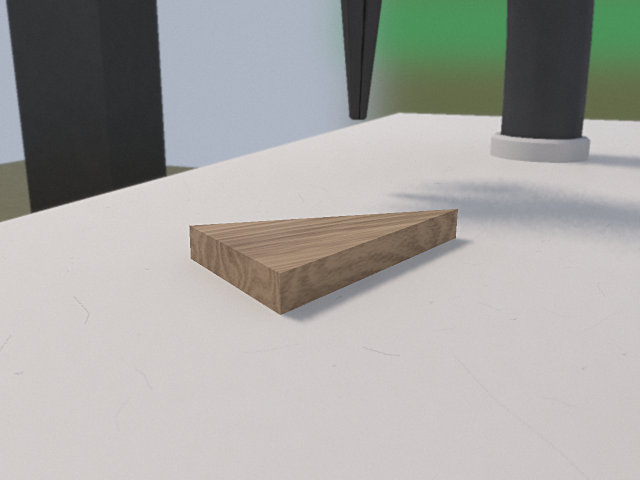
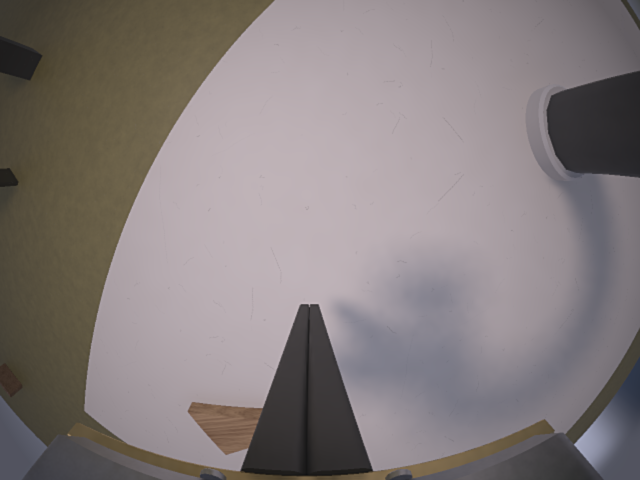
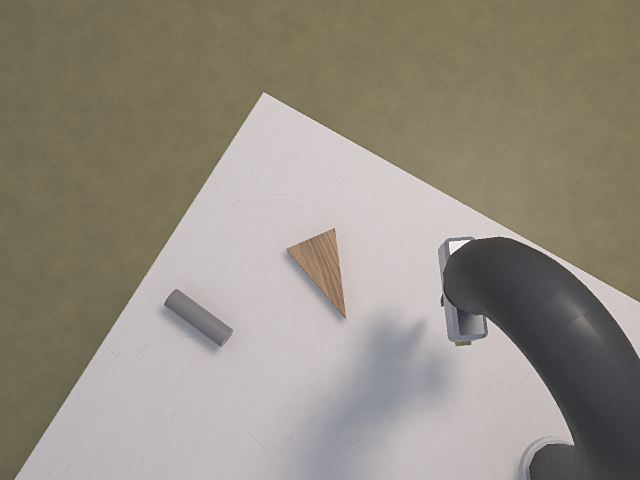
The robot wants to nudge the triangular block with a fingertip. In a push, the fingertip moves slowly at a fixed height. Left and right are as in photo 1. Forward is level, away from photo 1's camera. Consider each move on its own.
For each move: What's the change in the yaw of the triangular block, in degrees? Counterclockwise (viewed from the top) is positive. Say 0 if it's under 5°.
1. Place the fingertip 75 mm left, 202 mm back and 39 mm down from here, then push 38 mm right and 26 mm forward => 0
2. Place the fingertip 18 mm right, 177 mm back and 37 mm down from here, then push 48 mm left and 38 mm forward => 47
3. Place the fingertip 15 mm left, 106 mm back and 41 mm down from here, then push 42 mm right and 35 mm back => -15
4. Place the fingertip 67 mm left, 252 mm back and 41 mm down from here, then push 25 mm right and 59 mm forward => 0
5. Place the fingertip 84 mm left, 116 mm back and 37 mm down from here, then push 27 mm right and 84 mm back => 42
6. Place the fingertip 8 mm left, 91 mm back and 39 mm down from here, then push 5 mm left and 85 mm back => -26
